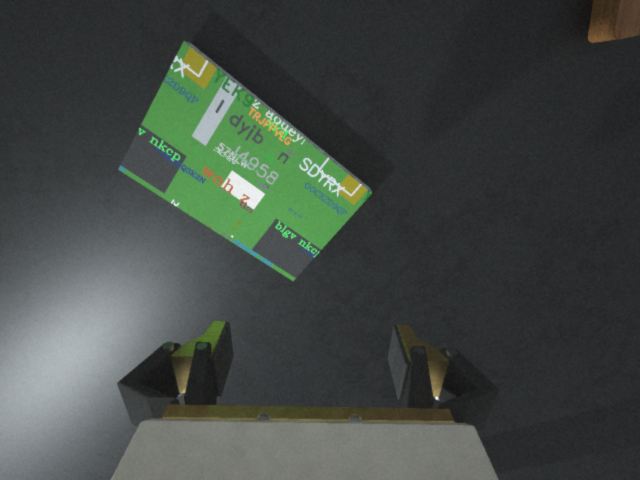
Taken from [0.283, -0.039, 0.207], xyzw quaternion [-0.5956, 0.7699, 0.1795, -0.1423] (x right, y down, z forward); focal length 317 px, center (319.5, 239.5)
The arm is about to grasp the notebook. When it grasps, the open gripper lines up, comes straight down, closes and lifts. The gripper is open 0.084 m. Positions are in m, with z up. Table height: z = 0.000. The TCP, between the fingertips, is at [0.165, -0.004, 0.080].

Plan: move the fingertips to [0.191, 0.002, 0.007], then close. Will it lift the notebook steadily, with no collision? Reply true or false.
false

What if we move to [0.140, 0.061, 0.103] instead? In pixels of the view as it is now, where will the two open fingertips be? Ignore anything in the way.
[122, 431] and [283, 433]

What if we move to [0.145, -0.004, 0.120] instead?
[226, 437] and [415, 439]
